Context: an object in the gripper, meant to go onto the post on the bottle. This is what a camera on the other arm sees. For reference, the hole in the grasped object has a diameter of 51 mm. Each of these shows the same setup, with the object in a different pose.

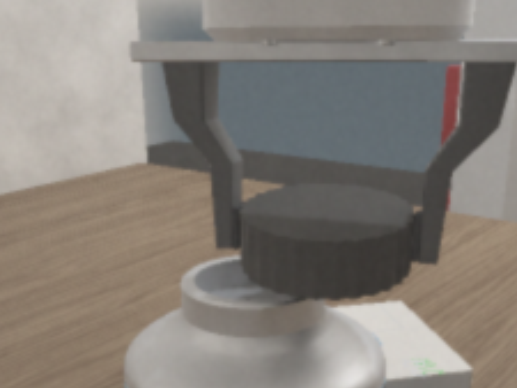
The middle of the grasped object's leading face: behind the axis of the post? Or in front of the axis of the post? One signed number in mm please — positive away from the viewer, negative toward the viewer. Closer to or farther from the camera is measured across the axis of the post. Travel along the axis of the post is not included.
-2.7

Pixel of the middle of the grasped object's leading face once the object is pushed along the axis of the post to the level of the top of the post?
(324, 280)

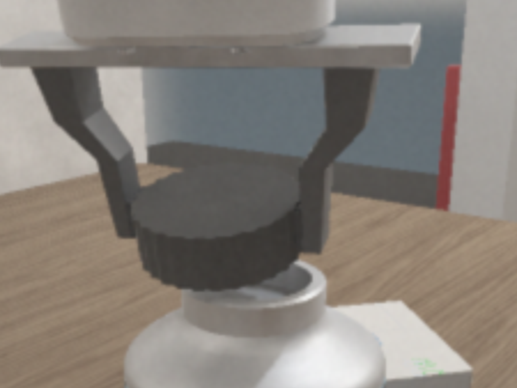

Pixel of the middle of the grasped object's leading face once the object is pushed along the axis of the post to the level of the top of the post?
(223, 275)

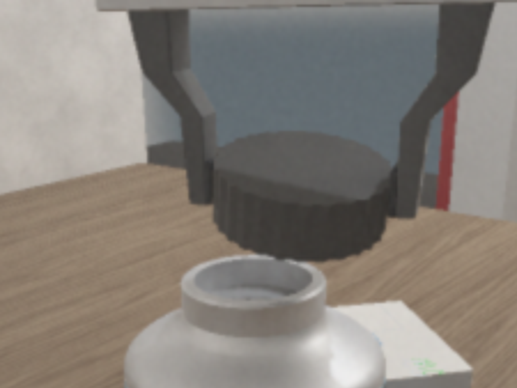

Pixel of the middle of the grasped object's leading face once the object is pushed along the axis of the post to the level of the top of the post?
(298, 281)

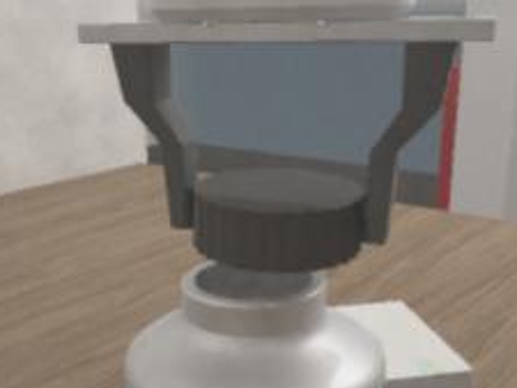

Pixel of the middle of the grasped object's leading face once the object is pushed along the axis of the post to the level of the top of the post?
(277, 277)

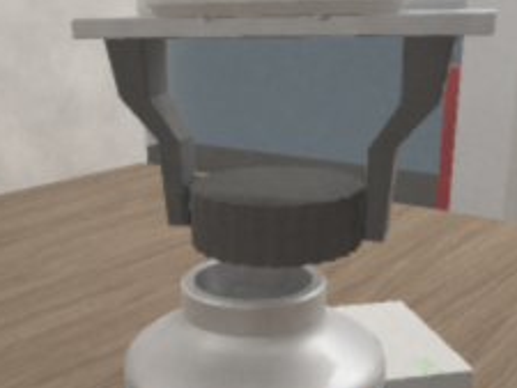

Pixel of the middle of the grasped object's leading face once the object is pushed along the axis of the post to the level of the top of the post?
(276, 279)
